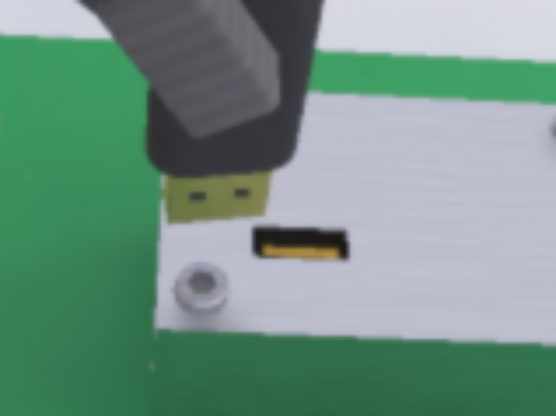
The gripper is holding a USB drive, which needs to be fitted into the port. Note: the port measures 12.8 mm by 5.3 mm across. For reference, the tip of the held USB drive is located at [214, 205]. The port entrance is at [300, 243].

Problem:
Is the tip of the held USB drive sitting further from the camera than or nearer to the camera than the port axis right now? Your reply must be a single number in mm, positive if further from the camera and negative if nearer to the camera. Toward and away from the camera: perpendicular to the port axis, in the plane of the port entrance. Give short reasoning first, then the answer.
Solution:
Lower end at [214, 205], port at [300, 243]
Gap along the axis ≈ 13.5 mm
Pushed straight in, it lands at [207, 275]
Its miss has a component of 44.9 px nearer to the camera
Scale that way ≈ 6.28 px/mm
Offset = 44.9 / 6.28 = 7.1 mm
Answer: -7.1
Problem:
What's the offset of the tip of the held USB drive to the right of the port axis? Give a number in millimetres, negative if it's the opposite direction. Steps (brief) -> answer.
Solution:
Lower end at [214, 205], port at [300, 243]
Gap along the axis ≈ 13.5 mm
Pushed straight in, it lands at [207, 275]
Its miss has a component of 88.5 px to the left
Scale that way ≈ 7.75 px/mm
Offset = 88.5 / 7.75 = 11.4 mm
Answer: -11.4
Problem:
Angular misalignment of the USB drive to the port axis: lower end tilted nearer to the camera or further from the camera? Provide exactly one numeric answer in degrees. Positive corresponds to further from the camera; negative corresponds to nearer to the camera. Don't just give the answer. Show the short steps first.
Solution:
If it were straight, the USB drive would be seen about 40° from end-on
It's seen about 33° from end-on
Its rear end leans 40 - 33 = 7° nearer to the camera, so its lower end points further from the camera
Answer: 7
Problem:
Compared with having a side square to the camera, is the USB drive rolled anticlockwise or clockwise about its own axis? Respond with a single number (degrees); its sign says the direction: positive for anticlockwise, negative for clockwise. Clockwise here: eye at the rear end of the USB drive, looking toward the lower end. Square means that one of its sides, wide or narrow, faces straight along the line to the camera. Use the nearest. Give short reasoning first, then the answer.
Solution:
Across its lower end, its midline runs from [164, 209] to [262, 201]
Square to the camera, that would run from [164, 199] to [263, 211]
So it's rolled about 14° anticlockwise
Answer: 14
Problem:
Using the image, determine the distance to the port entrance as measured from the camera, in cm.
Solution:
17.6 cm
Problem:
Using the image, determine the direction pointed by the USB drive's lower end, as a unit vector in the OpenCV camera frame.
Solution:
[-0.08, 0.72, 0.69]
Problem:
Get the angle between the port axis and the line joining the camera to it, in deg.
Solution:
39
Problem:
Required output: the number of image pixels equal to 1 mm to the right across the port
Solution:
7.6
